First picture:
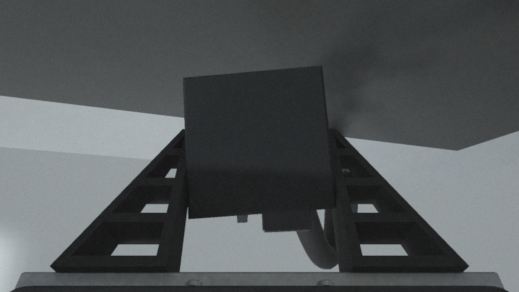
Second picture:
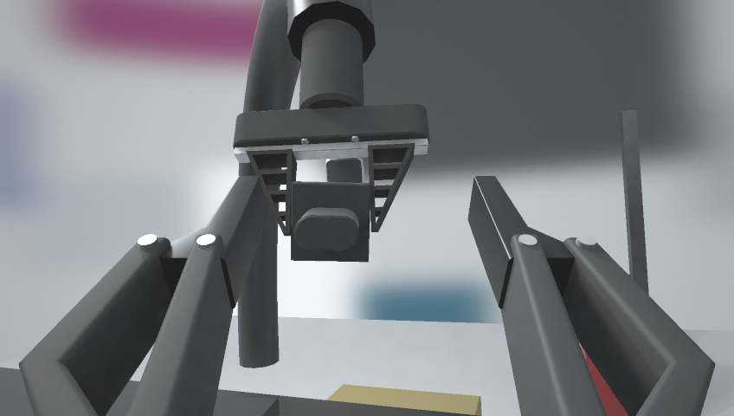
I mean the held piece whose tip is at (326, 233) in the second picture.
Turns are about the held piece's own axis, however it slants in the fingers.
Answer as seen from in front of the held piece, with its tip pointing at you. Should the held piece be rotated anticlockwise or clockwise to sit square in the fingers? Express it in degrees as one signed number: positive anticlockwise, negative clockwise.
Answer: 4.2
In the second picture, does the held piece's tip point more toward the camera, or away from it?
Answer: Toward
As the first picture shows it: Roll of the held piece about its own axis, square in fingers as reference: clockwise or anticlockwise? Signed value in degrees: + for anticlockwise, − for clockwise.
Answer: 4.2
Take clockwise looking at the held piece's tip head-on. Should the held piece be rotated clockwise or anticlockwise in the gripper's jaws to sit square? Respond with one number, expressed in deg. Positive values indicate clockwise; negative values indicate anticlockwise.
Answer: -4.2
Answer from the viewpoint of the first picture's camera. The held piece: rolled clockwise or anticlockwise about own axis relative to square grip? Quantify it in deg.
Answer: Anticlockwise, 4.2 degrees
